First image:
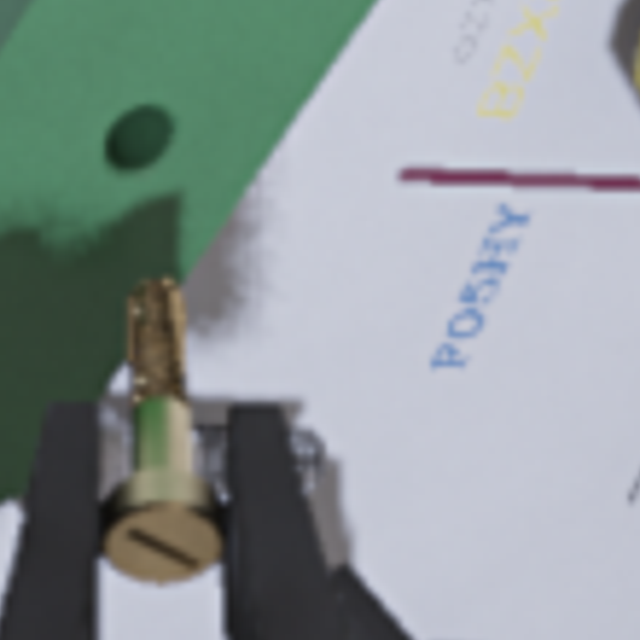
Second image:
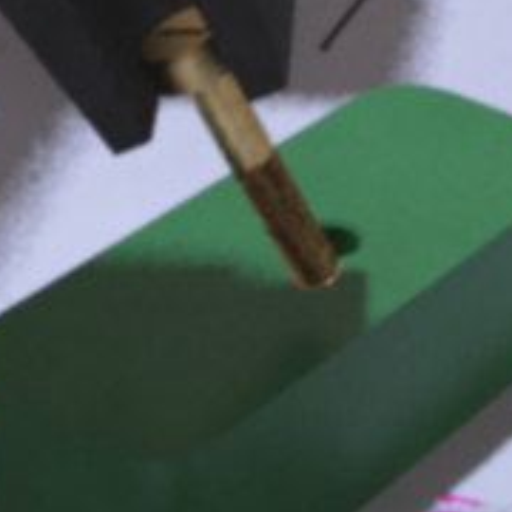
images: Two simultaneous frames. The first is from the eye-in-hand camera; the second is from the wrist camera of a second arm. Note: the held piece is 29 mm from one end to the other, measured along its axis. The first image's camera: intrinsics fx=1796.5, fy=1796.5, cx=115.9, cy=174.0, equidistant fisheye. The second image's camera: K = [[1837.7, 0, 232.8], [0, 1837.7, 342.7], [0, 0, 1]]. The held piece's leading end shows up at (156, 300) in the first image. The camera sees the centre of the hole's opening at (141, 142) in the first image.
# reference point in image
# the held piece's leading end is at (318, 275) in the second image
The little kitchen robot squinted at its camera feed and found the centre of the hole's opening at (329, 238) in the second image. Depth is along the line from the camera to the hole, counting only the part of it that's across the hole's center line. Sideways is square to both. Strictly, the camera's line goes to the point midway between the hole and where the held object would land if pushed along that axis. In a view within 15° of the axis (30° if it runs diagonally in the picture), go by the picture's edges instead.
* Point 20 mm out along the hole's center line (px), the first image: (254, 270)
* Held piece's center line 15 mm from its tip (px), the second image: (252, 157)
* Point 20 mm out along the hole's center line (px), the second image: (330, 69)
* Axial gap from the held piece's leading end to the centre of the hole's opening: 4.5 mm
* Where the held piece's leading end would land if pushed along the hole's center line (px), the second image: (318, 312)
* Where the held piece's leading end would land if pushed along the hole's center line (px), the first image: (134, 272)

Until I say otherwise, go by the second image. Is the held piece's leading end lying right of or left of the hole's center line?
Left

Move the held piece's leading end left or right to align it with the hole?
Right

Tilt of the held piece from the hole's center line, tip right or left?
Right

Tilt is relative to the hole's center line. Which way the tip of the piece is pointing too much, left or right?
It points too much to the right.

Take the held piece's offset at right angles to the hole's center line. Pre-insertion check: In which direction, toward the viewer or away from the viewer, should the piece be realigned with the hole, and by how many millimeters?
Away from the viewer, 13.6 mm

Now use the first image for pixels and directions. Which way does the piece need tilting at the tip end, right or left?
Left

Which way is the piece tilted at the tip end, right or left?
Right
